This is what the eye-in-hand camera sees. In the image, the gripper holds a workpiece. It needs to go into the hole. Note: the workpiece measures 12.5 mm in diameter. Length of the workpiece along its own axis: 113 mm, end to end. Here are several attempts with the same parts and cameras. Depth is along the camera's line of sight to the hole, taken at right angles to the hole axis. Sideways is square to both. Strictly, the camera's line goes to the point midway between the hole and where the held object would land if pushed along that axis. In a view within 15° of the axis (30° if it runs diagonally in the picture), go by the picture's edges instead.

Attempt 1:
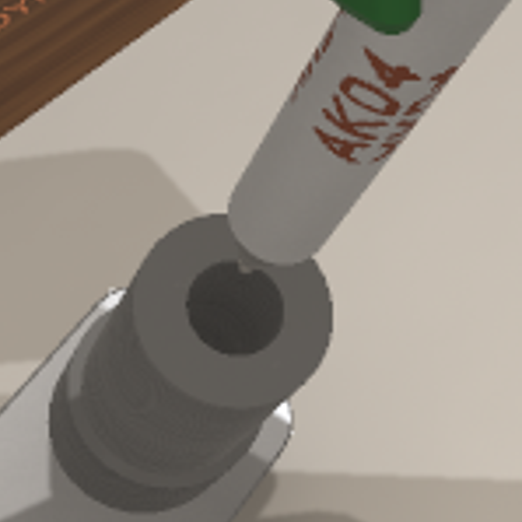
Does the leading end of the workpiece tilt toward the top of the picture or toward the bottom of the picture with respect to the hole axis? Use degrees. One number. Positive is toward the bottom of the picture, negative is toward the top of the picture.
2

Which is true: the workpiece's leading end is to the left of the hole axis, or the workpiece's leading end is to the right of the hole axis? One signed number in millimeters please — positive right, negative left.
-1.4

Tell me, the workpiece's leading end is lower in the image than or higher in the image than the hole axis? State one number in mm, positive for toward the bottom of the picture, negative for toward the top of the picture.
-2.2

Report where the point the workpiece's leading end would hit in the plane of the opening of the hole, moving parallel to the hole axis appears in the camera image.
(226, 290)

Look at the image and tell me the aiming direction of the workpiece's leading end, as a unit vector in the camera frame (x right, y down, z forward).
[-0.39, 0.44, 0.81]

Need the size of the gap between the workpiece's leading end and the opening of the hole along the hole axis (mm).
8.6 mm

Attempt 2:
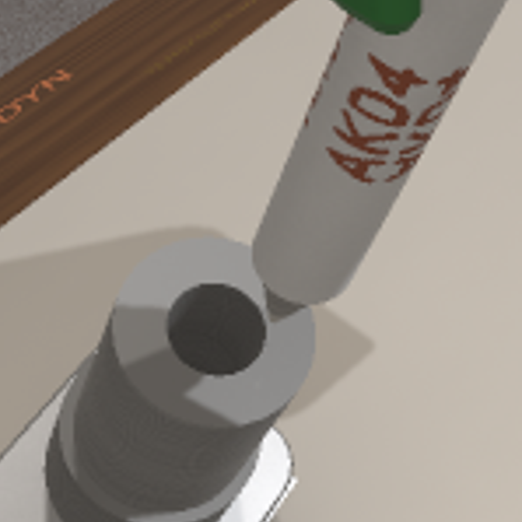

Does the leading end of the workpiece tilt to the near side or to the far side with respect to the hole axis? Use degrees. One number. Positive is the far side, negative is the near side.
-2

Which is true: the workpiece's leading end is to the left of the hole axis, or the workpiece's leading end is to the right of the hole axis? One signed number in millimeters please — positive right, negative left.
5.7

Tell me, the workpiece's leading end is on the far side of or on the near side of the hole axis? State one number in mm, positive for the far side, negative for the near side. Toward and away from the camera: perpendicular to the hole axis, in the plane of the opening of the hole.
-0.2

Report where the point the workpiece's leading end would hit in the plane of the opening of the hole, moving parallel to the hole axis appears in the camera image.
(253, 351)

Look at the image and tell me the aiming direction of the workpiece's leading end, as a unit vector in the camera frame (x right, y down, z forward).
[-0.33, 0.54, 0.78]

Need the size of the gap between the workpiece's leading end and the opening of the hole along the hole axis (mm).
10.7 mm

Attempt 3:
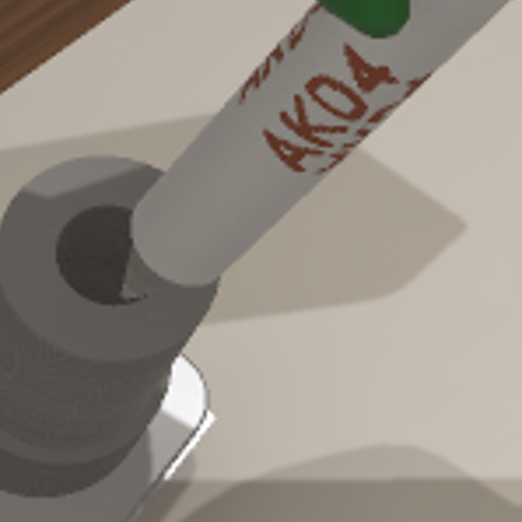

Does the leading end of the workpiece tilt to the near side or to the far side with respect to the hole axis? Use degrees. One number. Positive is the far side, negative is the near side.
-8

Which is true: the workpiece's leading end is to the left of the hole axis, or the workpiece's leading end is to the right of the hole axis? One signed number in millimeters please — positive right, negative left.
3.6

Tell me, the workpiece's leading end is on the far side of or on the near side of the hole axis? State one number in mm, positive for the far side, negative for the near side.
-4.2

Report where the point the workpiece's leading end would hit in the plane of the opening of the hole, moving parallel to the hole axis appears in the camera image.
(125, 295)

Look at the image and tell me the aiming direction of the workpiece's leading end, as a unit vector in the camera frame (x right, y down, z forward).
[-0.57, 0.47, 0.67]

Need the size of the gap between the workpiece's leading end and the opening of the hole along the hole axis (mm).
0.3 mm

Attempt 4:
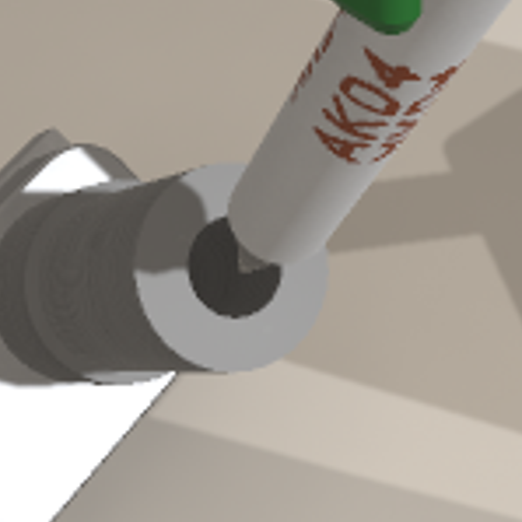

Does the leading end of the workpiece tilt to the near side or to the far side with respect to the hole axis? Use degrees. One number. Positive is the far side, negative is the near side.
7

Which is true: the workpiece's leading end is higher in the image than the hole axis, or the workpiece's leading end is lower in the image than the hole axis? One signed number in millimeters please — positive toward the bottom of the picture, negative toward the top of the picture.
0.4

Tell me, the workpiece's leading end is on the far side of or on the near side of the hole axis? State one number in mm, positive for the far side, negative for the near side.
0.1

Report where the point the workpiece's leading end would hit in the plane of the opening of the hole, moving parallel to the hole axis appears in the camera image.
(237, 269)

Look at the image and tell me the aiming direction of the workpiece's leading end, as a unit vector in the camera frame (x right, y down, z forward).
[-0.39, 0.44, 0.81]

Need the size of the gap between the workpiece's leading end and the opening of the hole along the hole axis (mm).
2.2 mm

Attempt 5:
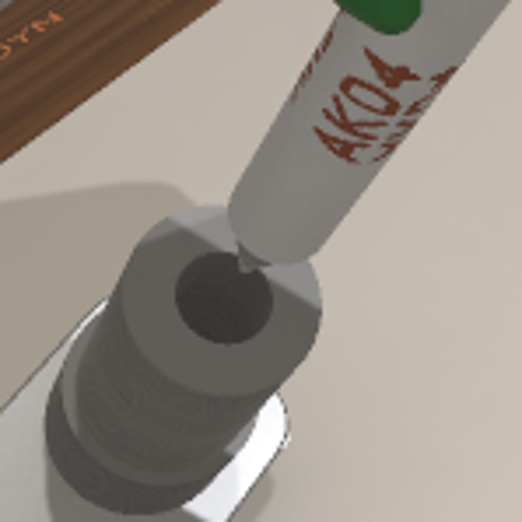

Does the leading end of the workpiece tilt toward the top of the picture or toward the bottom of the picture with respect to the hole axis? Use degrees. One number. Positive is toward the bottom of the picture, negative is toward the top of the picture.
0

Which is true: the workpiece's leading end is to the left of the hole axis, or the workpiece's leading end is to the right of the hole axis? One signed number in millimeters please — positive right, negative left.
0.0

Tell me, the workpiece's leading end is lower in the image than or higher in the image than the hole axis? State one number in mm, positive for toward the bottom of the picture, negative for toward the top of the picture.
0.0

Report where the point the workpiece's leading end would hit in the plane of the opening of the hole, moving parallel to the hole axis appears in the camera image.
(224, 297)

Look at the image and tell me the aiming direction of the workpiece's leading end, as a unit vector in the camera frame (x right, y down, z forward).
[-0.39, 0.44, 0.81]

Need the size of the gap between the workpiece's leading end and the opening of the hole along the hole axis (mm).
10.2 mm

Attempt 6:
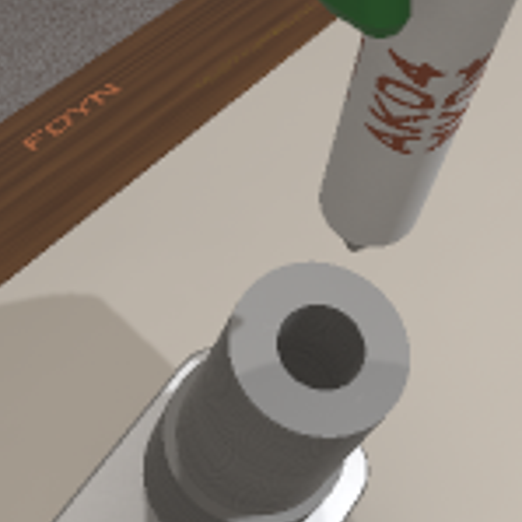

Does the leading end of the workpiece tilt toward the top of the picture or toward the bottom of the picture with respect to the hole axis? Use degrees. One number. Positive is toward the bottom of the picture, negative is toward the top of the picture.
-6

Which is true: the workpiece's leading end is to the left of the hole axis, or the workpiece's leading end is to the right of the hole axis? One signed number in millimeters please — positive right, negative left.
-2.5

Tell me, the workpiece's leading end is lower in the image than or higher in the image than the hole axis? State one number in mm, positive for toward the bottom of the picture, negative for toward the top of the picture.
-4.3

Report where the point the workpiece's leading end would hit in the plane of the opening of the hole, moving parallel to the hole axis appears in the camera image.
(306, 316)

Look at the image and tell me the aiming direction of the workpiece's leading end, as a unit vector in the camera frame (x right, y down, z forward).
[-0.21, 0.42, 0.89]

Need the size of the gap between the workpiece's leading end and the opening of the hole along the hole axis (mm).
22.8 mm

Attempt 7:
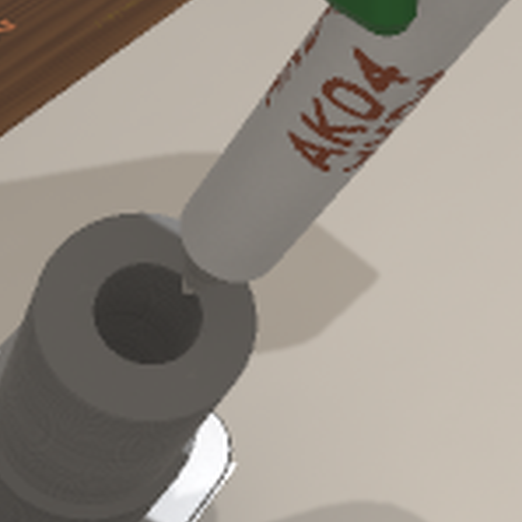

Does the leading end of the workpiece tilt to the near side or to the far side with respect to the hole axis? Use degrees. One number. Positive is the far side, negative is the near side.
-4

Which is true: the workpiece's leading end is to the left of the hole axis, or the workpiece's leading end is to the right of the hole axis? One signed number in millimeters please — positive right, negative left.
2.5

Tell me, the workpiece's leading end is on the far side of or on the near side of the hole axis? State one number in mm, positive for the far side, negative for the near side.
5.1

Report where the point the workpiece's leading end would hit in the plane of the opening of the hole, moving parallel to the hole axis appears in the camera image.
(185, 290)

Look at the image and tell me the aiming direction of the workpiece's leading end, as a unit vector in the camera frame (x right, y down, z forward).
[-0.48, 0.48, 0.74]

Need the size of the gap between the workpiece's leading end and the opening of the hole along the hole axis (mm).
0.2 mm

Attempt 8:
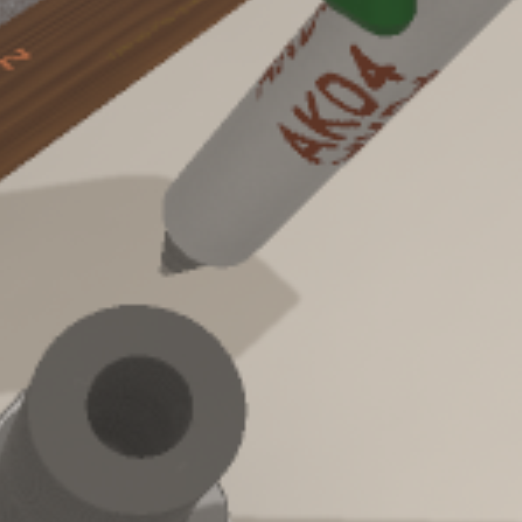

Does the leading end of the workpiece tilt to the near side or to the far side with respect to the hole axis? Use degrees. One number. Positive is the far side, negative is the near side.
-5

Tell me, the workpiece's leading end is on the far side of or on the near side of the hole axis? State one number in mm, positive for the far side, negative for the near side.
12.7

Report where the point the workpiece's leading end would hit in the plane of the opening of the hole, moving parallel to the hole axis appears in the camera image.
(147, 302)

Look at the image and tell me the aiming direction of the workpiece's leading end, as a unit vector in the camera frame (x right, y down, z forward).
[-0.52, 0.44, 0.73]

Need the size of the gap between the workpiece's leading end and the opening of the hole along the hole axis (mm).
10.5 mm
